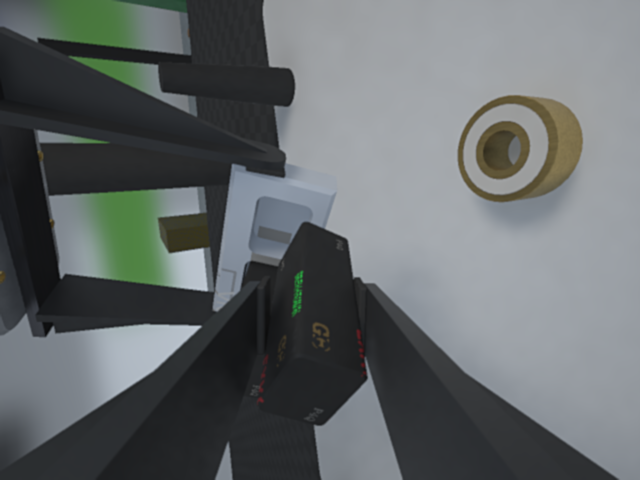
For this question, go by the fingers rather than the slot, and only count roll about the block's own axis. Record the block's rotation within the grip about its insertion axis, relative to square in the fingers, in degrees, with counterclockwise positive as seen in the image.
-26°
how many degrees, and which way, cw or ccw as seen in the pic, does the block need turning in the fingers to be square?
26° ccw
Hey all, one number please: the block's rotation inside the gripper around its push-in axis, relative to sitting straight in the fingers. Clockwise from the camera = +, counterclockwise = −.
26°
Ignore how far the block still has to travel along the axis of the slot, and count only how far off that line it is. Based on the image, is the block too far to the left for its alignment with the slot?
No
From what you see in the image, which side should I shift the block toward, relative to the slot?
The left
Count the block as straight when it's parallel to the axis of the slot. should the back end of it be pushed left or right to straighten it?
left
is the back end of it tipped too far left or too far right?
right
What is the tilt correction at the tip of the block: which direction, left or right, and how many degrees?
Right, 2°
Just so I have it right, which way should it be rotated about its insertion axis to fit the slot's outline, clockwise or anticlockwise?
Anticlockwise
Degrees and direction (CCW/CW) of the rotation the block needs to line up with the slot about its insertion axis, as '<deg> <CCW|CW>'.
12 CCW
